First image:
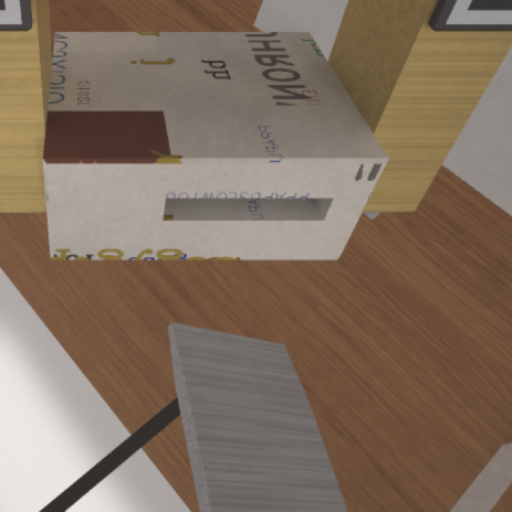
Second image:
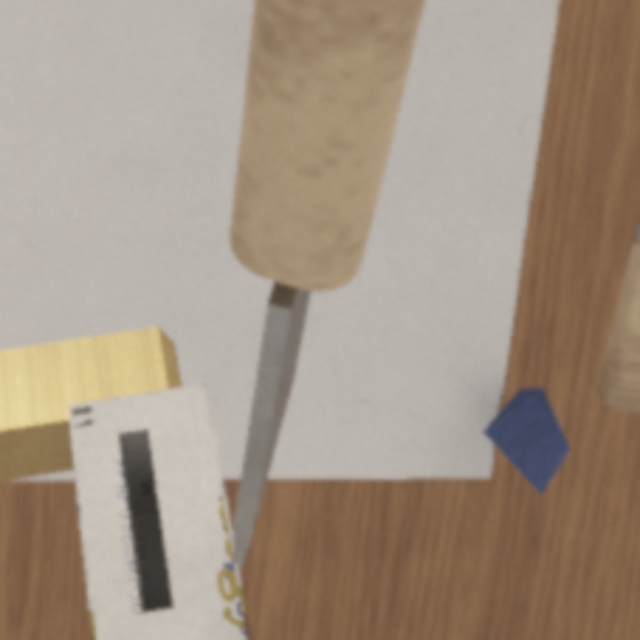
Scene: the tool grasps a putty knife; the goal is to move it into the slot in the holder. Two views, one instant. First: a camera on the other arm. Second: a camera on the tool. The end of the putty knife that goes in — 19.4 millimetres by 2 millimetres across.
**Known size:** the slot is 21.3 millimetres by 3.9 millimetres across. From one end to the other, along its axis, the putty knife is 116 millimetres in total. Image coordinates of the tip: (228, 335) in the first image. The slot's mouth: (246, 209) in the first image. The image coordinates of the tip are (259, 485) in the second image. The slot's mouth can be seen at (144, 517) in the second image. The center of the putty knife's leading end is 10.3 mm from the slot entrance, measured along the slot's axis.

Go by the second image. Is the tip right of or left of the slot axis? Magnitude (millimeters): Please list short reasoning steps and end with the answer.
Tip at (259, 485), slot at (144, 517)
Gap along the axis ≈ 10.3 mm
Pushed straight in, it lands at (257, 513)
Its miss has a component of 113.1 px right
Scale that way ≈ 8.28 px/mm
Offset = 113.1 / 8.28 = 13.7 mm
Final answer: right, 13.7 mm
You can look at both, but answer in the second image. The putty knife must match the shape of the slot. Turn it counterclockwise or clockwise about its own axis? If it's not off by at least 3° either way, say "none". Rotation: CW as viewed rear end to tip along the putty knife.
counterclockwise
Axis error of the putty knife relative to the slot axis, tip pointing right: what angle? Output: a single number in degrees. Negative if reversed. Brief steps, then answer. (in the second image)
Tip at (259, 485)
50 mm back along its center line: (301, 245)
If it were straight, that would be at (266, 293)
The difference has a component of 39.7 px right
At about 11.44 px/mm, that's 39.7 / 11.44 = 3.5 mm
Its rear end leans asin(3.5 / 50) = 4° that way, so its tip points left
Final answer: -4
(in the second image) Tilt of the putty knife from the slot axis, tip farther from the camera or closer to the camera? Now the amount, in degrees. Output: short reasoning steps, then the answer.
If it were straight, the putty knife would be seen about 18° from end-on
It's seen about 24° from end-on
Its rear end leans 24 - 18 = 6° farther from the camera, so its tip points closer to the camera
Final answer: closer, 6°
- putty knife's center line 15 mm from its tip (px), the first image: (259, 447)
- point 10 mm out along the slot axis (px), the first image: (263, 267)
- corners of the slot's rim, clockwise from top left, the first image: (165, 198), (333, 198), (324, 220), (162, 220)
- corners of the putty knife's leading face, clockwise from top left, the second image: (275, 410), (283, 413), (241, 566), (232, 563)
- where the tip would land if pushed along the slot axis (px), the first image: (216, 277)
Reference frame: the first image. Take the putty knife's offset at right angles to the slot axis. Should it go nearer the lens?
Yes
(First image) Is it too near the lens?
No
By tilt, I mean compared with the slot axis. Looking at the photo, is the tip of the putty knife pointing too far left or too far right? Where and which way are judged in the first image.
It's pointing too far left.
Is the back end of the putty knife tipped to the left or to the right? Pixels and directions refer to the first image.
right
